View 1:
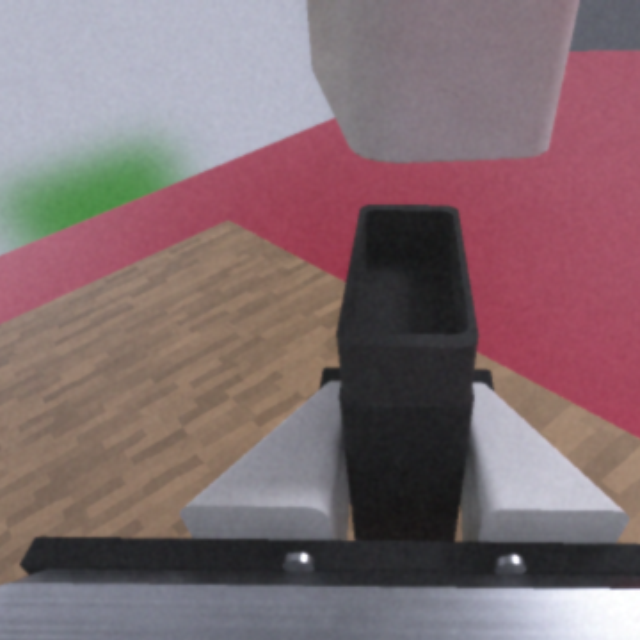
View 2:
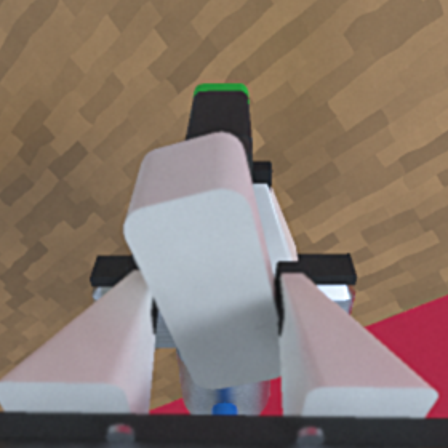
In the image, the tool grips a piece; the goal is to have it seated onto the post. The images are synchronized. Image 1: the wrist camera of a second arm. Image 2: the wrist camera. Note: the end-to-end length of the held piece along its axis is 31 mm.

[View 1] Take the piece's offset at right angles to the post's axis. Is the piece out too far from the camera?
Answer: Yes

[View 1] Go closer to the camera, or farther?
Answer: Closer.
